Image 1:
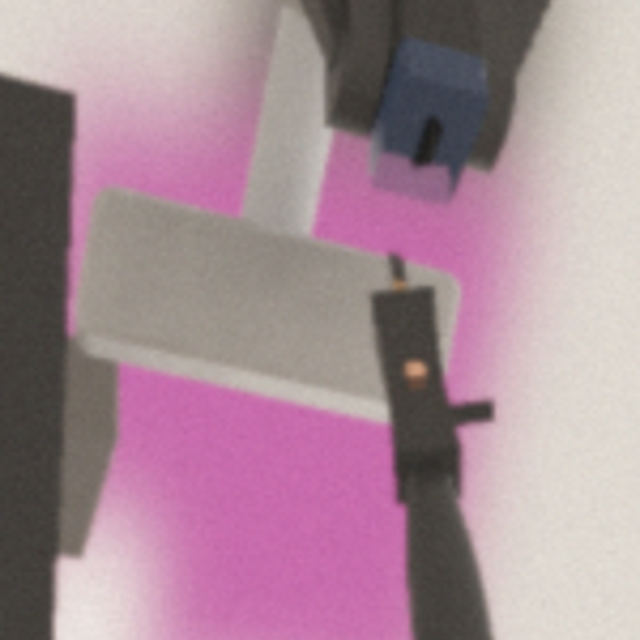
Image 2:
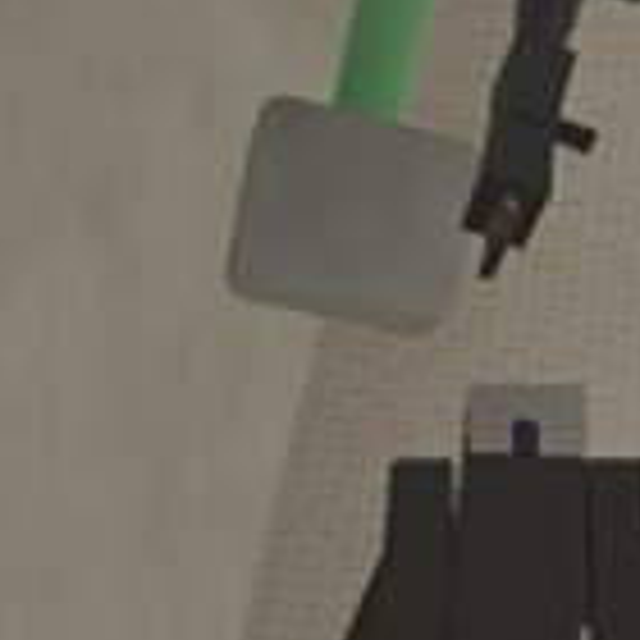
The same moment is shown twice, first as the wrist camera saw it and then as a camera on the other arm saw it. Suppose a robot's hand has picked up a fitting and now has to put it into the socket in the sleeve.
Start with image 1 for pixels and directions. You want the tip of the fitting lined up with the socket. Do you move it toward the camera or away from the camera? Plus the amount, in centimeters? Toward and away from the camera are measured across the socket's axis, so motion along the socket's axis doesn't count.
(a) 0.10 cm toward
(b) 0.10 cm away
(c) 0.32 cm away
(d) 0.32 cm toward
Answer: a
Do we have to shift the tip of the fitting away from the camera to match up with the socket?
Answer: no
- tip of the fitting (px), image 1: (397, 272)
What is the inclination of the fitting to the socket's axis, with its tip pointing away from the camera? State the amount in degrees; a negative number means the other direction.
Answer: -7
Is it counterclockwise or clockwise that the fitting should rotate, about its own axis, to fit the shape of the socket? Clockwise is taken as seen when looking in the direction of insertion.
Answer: clockwise
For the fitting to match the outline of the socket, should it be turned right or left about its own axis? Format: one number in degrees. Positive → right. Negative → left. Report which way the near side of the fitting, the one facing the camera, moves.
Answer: +20
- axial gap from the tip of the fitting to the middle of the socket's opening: 1.85 cm
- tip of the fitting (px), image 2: (494, 260)
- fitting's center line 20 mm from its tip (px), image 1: (422, 437)
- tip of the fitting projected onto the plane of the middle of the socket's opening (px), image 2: (482, 421)
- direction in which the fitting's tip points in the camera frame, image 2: [-0.14, 0.82, -0.55]
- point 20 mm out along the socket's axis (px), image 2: (535, 271)
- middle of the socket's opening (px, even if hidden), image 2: (526, 444)
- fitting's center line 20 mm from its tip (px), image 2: (527, 102)
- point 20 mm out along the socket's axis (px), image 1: (439, 270)
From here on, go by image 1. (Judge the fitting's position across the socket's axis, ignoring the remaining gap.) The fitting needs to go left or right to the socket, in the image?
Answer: Right
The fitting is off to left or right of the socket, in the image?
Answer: Left
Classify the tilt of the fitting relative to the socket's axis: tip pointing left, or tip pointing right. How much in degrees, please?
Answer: 4° left
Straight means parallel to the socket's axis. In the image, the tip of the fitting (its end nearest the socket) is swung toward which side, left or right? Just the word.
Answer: left
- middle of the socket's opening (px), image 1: (428, 143)
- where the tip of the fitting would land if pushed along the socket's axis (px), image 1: (390, 155)
